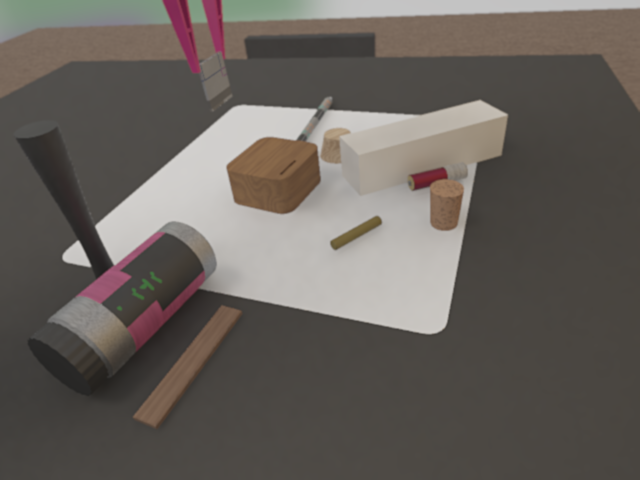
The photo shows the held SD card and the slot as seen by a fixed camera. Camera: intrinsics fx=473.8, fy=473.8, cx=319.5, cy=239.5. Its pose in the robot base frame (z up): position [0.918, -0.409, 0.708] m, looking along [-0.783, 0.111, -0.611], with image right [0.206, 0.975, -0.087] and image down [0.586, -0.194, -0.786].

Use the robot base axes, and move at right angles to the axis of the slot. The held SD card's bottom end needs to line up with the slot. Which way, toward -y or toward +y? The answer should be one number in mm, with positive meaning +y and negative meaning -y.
40.7
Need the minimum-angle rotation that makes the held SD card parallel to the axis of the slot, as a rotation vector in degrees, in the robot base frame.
[-2, -3, 0]
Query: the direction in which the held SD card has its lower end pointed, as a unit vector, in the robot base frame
[-0.05, 0.04, -1.00]
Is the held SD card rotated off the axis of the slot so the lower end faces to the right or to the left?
Right
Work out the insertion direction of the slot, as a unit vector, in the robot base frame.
[0.00, 0.00, -1.00]
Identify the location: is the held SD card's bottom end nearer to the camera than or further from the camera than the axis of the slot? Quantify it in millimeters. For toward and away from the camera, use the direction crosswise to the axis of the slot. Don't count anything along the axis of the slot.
Nearer, 14.5 mm
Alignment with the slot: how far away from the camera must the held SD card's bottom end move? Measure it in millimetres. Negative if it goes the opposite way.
14.5
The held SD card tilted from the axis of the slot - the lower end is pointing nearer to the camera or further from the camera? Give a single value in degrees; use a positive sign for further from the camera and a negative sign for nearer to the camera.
3
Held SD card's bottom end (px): (221, 103)
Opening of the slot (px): (288, 167)
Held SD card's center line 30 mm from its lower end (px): (210, 61)
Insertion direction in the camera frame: [0.09, 0.79, 0.61]
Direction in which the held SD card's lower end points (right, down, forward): [0.11, 0.75, 0.66]
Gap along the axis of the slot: 65.6 mm
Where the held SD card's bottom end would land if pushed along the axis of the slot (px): (239, 184)
